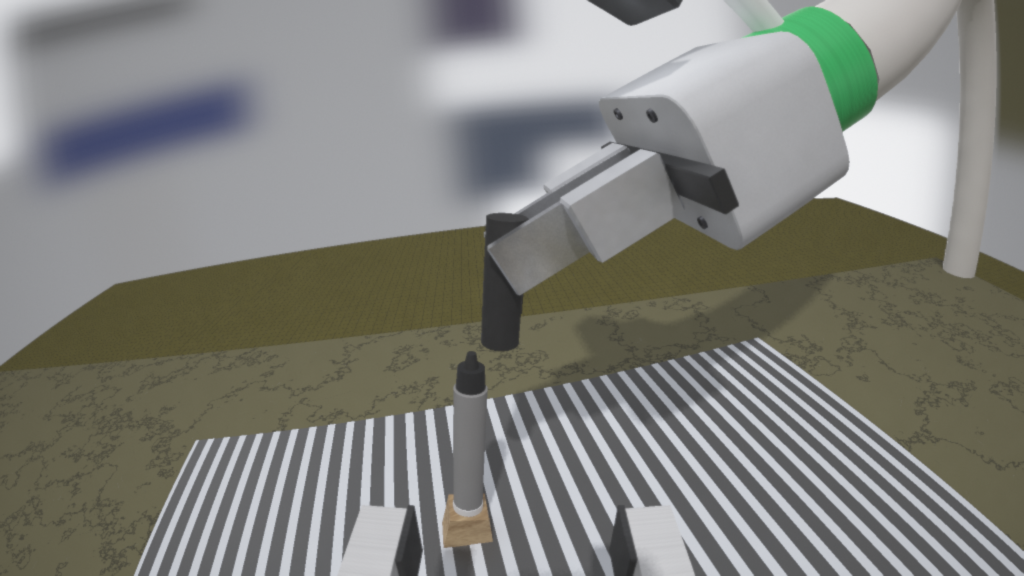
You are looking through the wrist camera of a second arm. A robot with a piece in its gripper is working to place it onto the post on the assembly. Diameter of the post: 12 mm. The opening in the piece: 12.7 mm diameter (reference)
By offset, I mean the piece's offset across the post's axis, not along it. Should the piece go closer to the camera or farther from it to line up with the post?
Closer

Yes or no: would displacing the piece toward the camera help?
Yes

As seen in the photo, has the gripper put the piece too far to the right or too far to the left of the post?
It has put it too far to the right.
